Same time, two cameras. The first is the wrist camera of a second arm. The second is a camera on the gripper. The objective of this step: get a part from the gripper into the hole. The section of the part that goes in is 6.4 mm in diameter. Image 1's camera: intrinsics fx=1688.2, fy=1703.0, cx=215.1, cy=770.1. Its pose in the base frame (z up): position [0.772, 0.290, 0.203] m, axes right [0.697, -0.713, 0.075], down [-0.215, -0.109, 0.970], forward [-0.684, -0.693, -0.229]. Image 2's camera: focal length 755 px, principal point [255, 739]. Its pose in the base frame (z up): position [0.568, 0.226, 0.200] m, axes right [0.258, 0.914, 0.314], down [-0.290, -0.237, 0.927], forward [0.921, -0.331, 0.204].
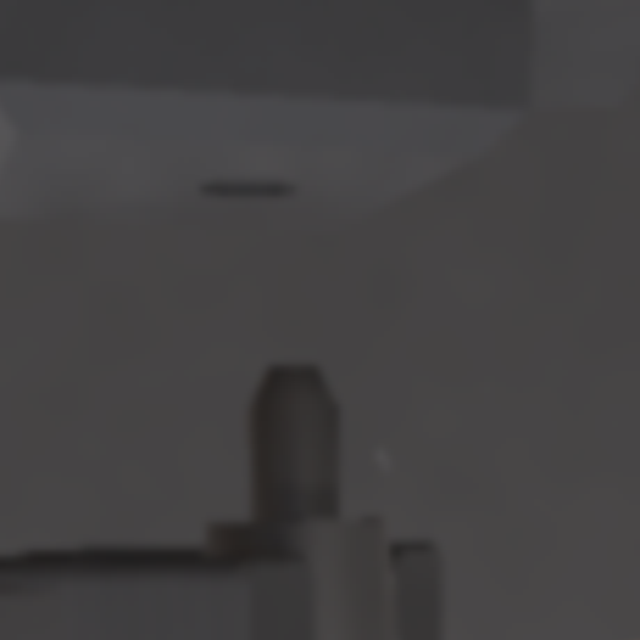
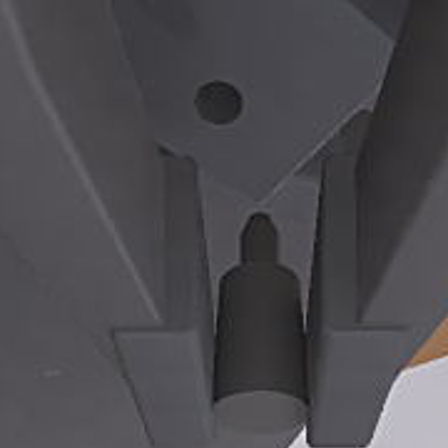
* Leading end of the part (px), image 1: [292, 366]
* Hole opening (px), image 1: [248, 189]
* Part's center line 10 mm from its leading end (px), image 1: [295, 511]
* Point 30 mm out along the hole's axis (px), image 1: [242, 600]
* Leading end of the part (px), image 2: [259, 220]
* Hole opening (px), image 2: [218, 103]
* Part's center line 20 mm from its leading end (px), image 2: [260, 346]
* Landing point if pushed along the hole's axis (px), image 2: [259, 140]
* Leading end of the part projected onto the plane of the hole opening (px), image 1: [295, 169]

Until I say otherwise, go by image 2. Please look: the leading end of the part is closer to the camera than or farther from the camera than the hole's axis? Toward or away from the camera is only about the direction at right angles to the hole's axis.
Farther

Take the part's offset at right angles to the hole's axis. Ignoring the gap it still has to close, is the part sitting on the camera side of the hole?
No

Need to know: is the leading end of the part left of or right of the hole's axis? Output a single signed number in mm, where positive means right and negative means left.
+6.3

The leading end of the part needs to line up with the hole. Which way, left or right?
Left

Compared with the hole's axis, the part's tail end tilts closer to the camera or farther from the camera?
Farther
